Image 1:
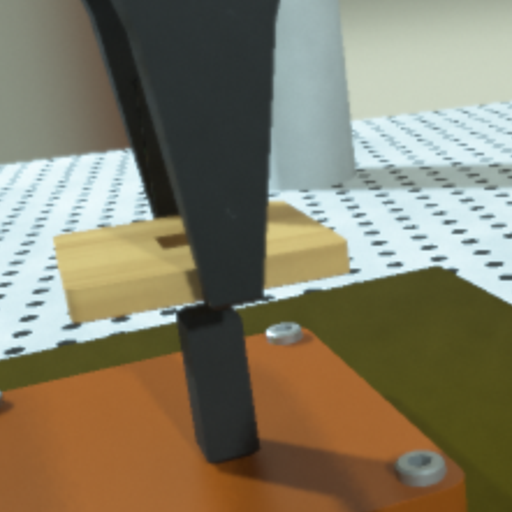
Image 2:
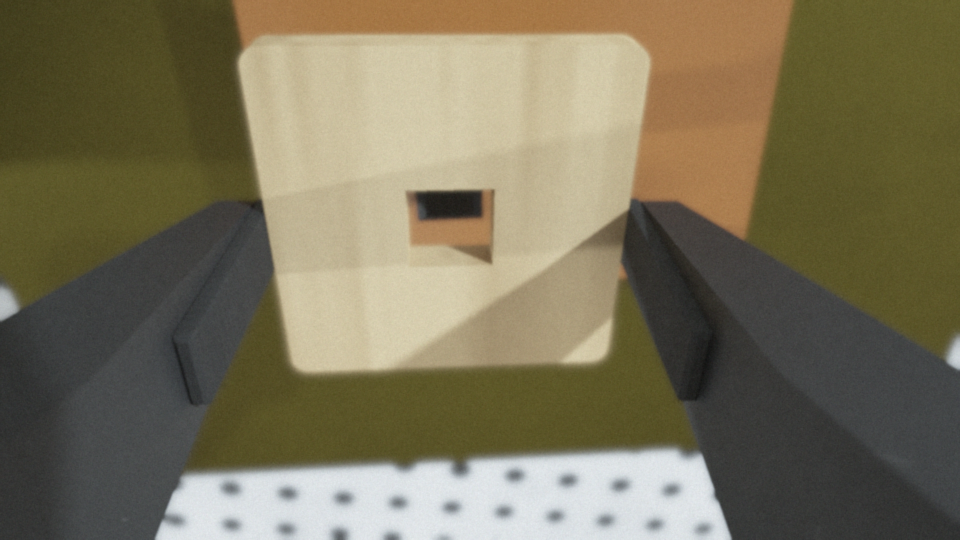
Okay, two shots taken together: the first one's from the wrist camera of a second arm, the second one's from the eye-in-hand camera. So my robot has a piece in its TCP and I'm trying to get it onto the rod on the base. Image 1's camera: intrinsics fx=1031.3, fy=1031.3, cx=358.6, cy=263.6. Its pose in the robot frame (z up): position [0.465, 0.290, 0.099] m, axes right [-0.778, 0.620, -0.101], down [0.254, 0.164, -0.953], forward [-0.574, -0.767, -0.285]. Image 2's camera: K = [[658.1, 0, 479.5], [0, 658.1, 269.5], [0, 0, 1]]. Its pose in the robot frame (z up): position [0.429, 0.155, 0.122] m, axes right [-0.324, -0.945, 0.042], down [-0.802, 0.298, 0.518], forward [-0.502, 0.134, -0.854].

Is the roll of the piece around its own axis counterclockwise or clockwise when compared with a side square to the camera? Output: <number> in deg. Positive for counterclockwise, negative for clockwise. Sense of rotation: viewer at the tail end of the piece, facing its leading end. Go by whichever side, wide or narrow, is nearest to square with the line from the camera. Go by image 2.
-3
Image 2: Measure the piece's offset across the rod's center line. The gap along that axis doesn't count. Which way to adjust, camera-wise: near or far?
Far.
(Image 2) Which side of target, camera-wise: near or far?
Near.
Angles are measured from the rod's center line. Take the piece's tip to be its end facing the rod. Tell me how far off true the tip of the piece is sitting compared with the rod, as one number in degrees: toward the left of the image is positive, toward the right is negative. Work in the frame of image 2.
2°
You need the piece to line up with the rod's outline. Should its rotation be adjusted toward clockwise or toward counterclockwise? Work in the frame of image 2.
It should be adjusted toward counterclockwise.
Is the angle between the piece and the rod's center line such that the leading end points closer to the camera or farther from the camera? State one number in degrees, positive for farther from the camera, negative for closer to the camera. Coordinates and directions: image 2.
-1
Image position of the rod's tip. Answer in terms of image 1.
[206, 307]
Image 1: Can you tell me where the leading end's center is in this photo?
[193, 268]
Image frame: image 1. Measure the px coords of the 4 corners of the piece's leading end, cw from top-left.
[56, 263], [284, 225], [354, 274], [71, 326]
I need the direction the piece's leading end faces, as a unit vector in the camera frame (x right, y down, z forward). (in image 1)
[0.10, 0.96, 0.25]
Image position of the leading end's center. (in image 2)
[449, 209]
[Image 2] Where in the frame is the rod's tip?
[448, 193]
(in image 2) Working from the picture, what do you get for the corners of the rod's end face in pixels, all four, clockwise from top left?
[422, 172], [472, 170], [474, 214], [426, 216]
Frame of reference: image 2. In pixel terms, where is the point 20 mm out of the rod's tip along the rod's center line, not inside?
[449, 290]
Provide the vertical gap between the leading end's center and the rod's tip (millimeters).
6.0
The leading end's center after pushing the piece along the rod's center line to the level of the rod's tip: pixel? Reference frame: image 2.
[449, 186]
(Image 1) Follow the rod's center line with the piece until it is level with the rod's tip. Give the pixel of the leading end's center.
[200, 309]
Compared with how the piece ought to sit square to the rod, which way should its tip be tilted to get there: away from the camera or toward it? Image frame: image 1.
Away from the camera
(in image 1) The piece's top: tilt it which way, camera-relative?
Toward the camera.
